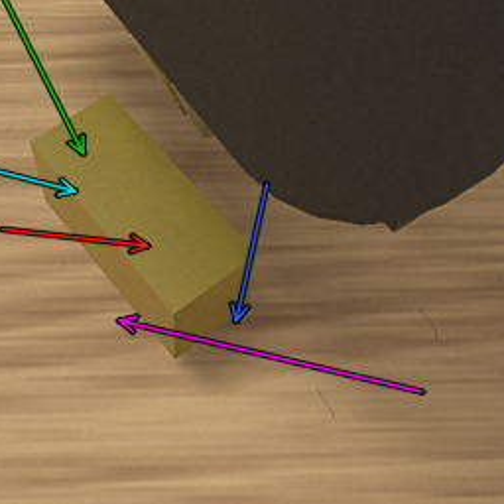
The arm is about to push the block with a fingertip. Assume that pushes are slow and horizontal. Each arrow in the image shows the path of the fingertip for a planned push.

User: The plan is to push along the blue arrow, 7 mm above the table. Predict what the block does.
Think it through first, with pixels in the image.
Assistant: The push goes from [266, 183] to [236, 320].
In the image, it goes mostly down.
The center of mass is at [141, 225]. Projected to the push's height, it's at [142, 237].
The push's line passes right of the center of mass.
Pushing down, right of the center of mass, turns it clockwise.
Answer: It slides, and turns clockwise by about 30° (seen from above).
